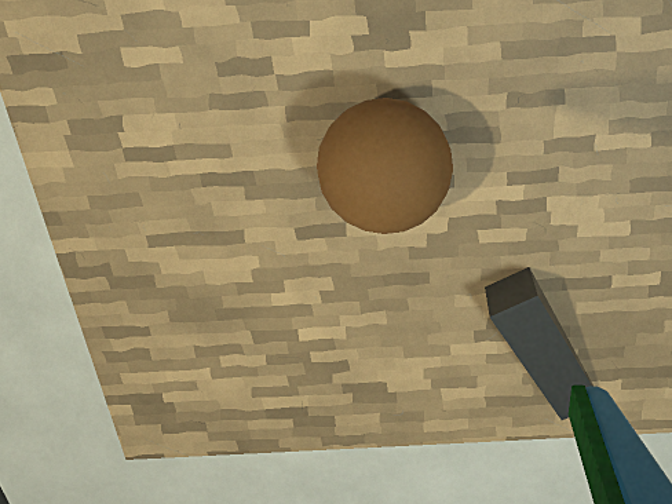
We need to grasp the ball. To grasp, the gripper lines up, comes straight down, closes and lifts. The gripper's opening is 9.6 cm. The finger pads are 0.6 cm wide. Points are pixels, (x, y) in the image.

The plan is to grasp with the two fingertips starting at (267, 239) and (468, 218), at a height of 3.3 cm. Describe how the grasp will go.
A finger catches its edge, and pushes it aside.
